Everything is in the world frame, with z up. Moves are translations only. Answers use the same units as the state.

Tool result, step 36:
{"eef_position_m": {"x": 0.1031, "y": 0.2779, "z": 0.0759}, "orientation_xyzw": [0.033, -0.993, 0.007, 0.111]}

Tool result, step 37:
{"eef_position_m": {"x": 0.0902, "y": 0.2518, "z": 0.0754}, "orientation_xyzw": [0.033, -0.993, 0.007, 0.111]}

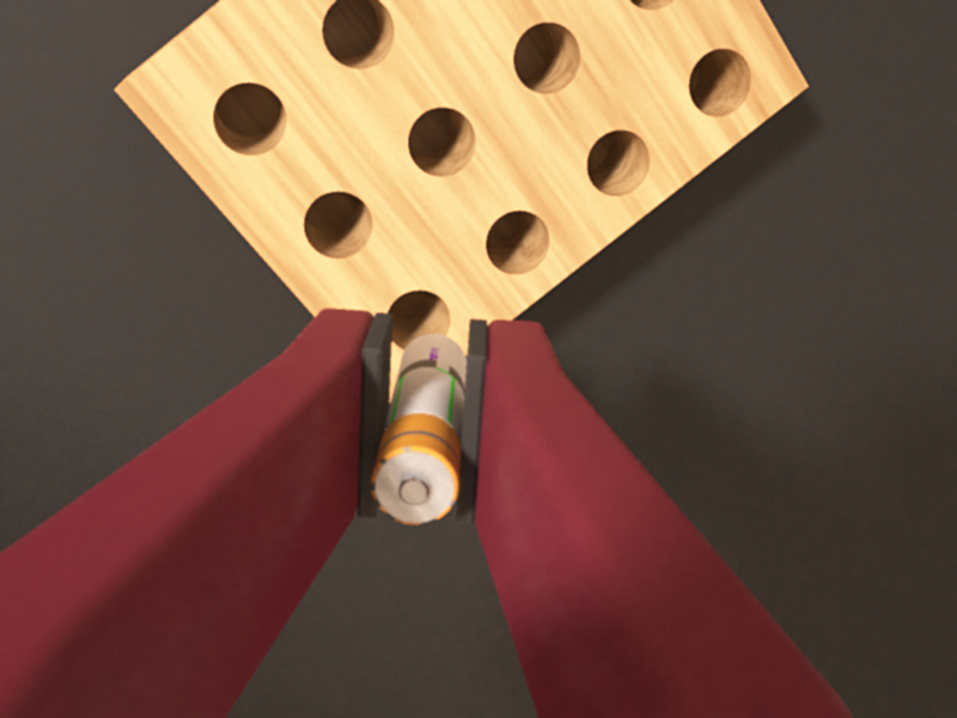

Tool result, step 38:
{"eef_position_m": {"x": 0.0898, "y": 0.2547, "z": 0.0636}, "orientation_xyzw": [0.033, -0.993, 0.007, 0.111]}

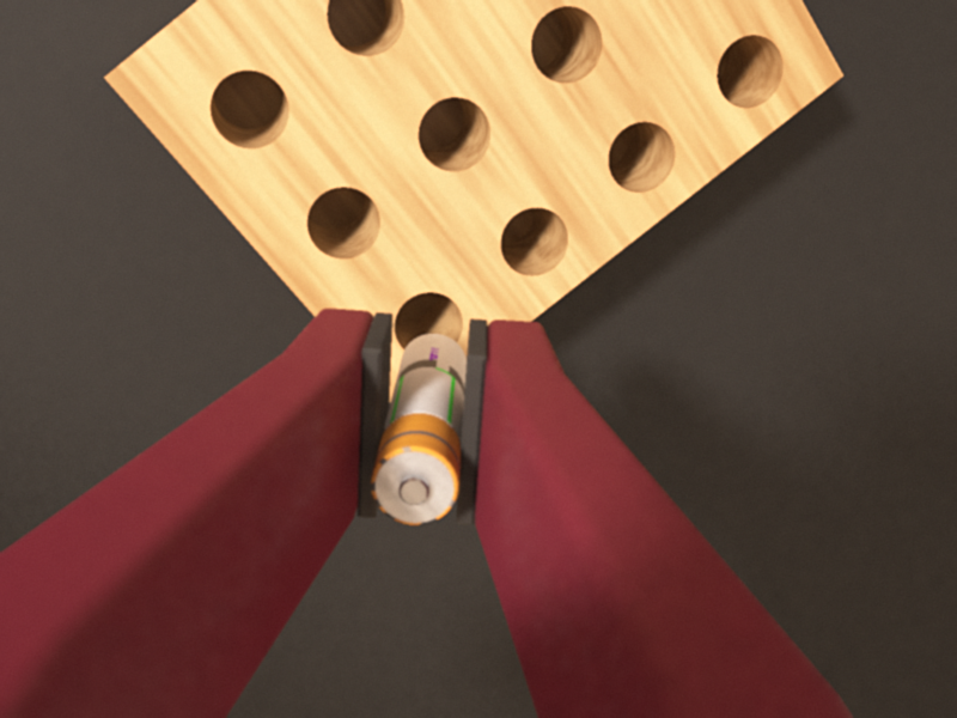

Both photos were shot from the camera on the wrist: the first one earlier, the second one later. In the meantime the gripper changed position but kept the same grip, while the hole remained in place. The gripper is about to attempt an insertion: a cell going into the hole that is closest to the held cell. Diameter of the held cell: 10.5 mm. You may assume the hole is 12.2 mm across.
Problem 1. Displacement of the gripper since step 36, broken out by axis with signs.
{"x": -0.0133, "y": -0.0232, "z": -0.0123}
